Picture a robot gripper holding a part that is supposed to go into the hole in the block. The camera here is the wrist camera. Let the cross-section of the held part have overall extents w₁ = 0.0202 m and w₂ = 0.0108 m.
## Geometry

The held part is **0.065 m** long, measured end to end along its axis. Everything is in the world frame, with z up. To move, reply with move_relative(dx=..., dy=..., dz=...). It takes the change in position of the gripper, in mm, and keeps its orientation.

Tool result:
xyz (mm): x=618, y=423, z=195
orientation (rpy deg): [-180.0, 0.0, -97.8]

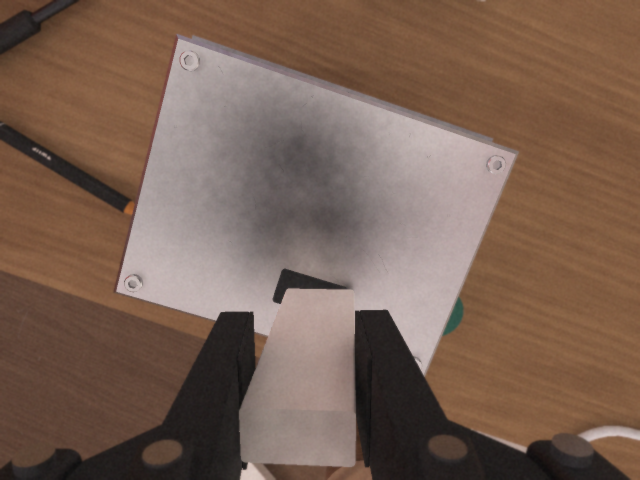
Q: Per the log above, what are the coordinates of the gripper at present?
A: x=618, y=423, z=195
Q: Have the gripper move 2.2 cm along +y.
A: move_relative(dx=0, dy=22, dz=0)
